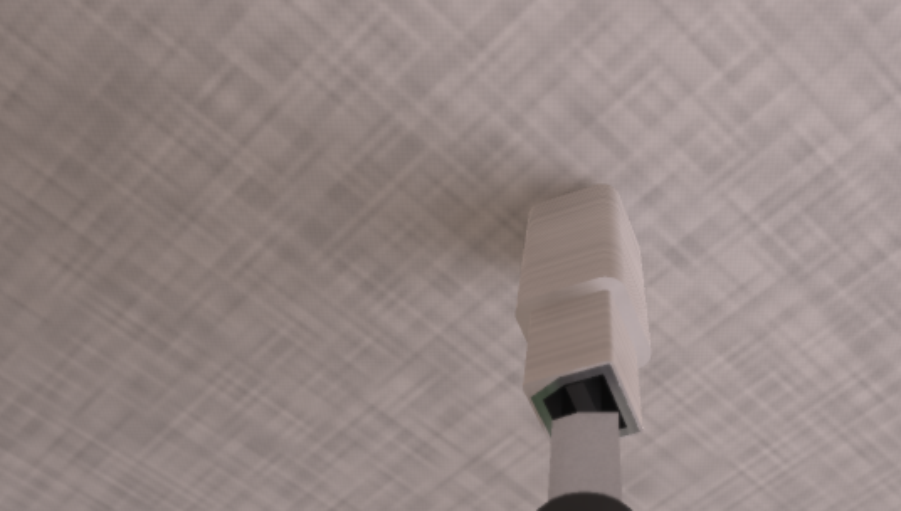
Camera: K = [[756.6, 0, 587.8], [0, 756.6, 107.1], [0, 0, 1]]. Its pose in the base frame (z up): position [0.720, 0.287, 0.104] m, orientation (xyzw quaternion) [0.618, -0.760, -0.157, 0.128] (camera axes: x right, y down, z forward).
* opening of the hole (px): (583, 409)
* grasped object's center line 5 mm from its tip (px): (584, 475)
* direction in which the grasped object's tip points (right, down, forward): [0.00, -0.40, 0.92]
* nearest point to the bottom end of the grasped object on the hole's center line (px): (583, 433)
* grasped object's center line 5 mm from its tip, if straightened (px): (584, 475)
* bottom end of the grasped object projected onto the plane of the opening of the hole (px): (585, 413)
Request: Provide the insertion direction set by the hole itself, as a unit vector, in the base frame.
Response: [0.00, 0.00, -1.00]
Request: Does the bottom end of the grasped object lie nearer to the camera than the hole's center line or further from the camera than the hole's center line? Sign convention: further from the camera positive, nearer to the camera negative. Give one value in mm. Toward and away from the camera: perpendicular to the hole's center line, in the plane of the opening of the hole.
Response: 1
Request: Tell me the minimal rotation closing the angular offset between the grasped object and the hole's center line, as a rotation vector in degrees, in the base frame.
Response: [0, 0, 0]
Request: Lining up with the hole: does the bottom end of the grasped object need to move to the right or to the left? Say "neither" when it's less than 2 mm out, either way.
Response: neither
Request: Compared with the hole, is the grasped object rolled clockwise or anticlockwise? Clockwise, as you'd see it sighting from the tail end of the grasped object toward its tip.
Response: clockwise
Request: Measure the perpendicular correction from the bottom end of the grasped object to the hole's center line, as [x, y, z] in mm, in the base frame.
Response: [0.6, 0.1, 0.0]
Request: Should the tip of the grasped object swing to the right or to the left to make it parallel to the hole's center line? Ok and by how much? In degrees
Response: 0°
